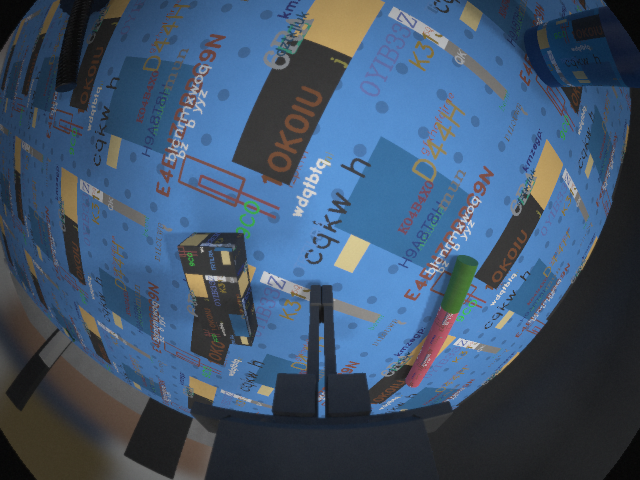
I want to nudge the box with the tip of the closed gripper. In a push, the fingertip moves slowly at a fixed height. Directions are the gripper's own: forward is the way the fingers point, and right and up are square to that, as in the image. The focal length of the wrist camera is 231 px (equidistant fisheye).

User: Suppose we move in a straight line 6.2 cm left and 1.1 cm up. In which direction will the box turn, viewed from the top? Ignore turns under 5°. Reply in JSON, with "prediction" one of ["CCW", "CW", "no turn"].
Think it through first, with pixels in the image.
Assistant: The push goes from (321, 294) to (225, 279).
In the image, it goes mostly left.
The center of mass is at (221, 292).
The push's line passes above the center of mass.
Pushing left, above the center of mass, turns it counterclockwise.
Answer: {"prediction": "CCW"}
